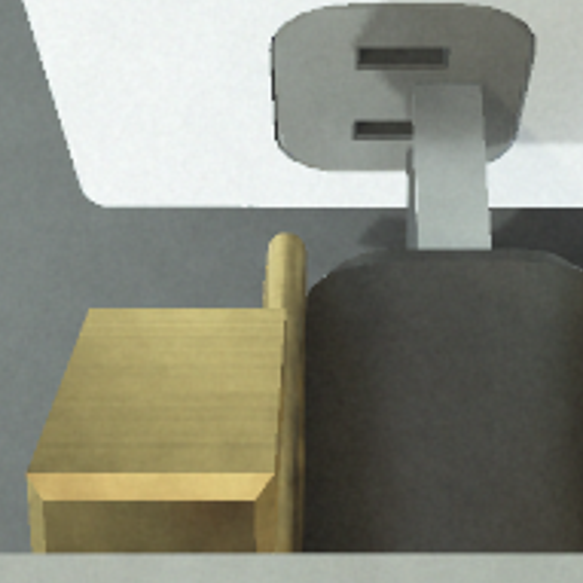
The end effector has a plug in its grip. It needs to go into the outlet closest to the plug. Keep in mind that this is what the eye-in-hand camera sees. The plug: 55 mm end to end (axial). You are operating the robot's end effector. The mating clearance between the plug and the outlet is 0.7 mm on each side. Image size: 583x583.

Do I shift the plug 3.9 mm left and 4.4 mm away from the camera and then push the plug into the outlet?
Not yet. That move goes the wrong way. Move the plug 3.9 mm left and 4.4 mm toward the camera. Then slide it straight in.
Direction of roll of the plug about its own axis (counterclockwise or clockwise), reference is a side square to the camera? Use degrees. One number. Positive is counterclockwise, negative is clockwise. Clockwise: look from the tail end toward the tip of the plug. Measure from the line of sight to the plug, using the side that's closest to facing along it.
-5
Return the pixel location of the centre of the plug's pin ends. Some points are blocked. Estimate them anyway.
(441, 120)
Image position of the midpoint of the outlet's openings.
(399, 96)
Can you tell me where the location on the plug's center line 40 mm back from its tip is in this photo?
(460, 536)
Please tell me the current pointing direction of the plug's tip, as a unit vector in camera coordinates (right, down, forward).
[0.00, -0.86, 0.51]
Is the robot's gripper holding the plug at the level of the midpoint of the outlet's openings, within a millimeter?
yes
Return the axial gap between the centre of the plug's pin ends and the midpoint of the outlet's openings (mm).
0.2 mm
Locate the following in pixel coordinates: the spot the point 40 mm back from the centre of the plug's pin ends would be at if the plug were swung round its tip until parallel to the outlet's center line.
(460, 536)
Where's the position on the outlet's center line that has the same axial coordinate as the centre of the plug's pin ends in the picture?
(399, 97)
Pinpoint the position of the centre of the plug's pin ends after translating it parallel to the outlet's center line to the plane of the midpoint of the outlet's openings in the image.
(441, 118)
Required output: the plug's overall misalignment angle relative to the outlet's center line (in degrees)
0°
